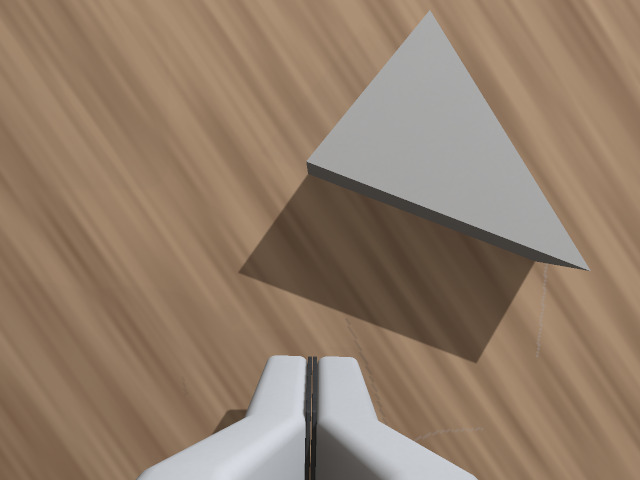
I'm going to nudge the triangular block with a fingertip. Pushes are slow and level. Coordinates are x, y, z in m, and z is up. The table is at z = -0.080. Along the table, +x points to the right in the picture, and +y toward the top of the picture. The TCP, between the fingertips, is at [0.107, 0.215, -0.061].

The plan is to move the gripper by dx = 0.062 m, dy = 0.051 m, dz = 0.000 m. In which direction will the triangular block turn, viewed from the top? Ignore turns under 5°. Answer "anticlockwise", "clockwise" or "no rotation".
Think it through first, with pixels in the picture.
The push goes from [311, 404] to [593, 174].
In the picture, it goes mostly right.
The center of mass is at [428, 156]. Projected to the push's height, it's at [432, 154].
The push's line passes below the center of mass.
Pushing right, below the center of mass, turns it counterclockwise.
Answer: anticlockwise

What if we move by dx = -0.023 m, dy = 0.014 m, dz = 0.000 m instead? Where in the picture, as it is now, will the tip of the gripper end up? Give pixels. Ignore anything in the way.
[206, 340]

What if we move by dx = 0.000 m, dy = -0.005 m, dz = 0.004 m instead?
[311, 433]
